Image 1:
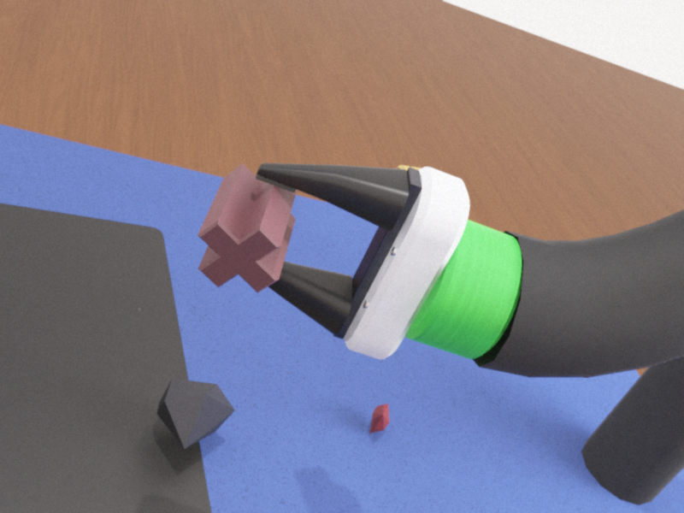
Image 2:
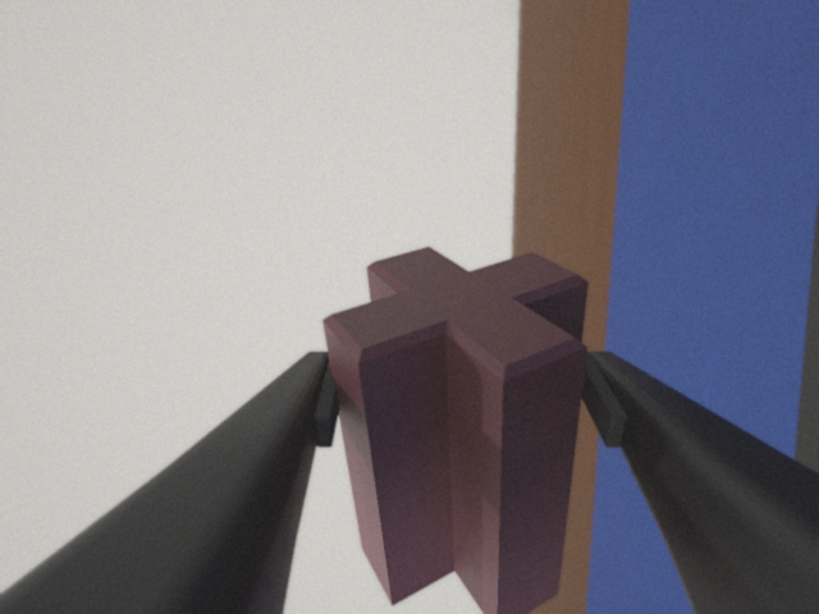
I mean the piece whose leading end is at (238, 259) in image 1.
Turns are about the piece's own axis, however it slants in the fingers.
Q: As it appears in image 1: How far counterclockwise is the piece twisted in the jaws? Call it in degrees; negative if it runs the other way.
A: -28
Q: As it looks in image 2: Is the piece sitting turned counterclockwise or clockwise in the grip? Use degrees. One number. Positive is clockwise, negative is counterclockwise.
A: -28
